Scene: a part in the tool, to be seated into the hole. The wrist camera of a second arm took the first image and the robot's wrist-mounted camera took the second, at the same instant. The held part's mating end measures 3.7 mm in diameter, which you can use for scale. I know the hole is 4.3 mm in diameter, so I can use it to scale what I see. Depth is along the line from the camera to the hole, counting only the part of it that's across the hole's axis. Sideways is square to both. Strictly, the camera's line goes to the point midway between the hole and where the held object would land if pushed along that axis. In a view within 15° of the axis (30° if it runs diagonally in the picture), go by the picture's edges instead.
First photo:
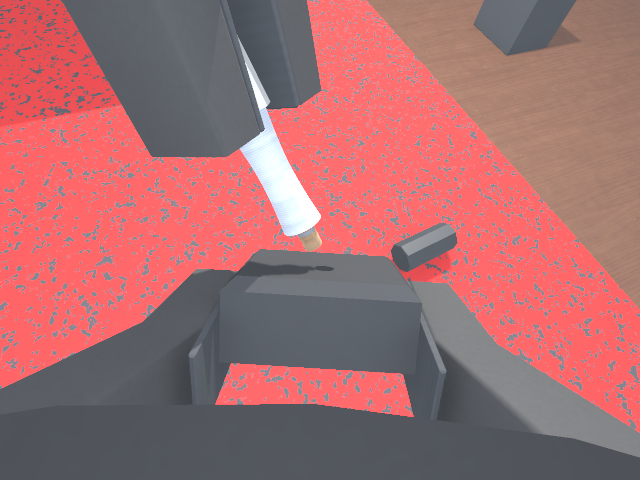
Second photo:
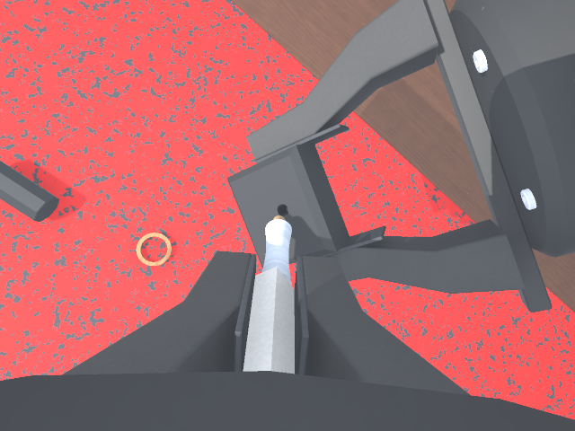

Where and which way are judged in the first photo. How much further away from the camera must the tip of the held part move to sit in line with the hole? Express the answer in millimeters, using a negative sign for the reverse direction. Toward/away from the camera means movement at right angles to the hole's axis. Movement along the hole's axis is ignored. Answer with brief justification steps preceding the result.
The first photo: tip at (314, 246), hole at (324, 268)
The second photo: tip at (279, 220), hole at (282, 210)
Let g be the gap along the axis, d the offset away from the first photo's camera, and s the offset to the right in the first photo
s ≈ -2.3 mm
In the first photo it looks 4.4 mm out along the axis: 0.97 g + 0.24 d = 4.4
In the second photo it looks 2.3 mm out along the axis: 0.53 g + 0.84 d - 0.04 s = 2.3
Solving: g = 4.6 mm, d = -0.3 mm
Answer: 0.3
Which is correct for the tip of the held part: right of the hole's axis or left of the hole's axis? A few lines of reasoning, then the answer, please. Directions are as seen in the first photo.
Tip at (314, 246), hole at (324, 268)
Gap along the axis ≈ 4.6 mm
Pushed straight in, it lands at (313, 268)
Its miss has a component of 11.0 px left
Scale that way ≈ 4.88 px/mm
Offset = 11.0 / 4.88 = 2.3 mm
Answer: Left
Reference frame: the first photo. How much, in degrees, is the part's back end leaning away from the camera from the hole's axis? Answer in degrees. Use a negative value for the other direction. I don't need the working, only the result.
-18
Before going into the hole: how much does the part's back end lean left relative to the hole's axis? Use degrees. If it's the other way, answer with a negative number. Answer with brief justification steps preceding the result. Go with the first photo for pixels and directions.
Tip at (314, 246)
20 mm back along its center line: (266, 157)
If it were straight, that would be at (319, 145)
The difference has a component of 49.9 px left
At about 5.32 px/mm, that's 49.9 / 5.32 = 9.4 mm
Its back end leans asin(9.4 / 20) = 28° that way, so its tip points right
Answer: 28
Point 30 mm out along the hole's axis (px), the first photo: (333, 116)
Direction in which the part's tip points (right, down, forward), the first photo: [0.42, 0.81, 0.40]
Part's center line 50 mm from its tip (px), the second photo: (270, 363)
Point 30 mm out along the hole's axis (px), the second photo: (225, 236)
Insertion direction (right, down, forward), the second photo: [0.48, -0.23, 0.85]
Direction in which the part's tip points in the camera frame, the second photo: [0.01, -0.55, 0.83]
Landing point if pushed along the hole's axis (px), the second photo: (286, 216)
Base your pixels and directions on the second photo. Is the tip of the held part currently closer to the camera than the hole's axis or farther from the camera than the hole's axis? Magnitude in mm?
Closer, 0.1 mm
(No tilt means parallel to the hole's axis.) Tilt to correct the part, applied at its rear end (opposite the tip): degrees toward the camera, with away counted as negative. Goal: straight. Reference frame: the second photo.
-15°
